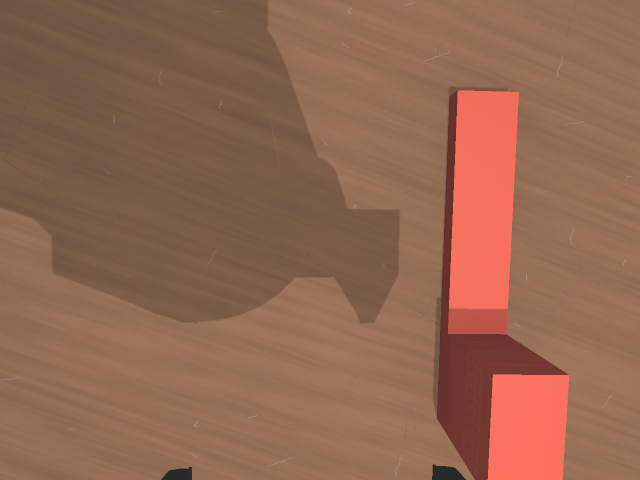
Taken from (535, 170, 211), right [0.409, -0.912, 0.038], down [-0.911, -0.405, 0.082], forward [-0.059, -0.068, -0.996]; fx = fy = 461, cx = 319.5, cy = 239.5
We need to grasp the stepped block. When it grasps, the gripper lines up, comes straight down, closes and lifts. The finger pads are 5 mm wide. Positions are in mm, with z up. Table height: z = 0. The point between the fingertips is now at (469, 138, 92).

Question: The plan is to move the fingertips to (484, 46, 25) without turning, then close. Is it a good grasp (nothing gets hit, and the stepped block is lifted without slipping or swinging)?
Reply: Yes

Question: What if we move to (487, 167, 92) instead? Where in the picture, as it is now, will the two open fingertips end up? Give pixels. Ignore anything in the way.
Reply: (113, 372) and (361, 372)
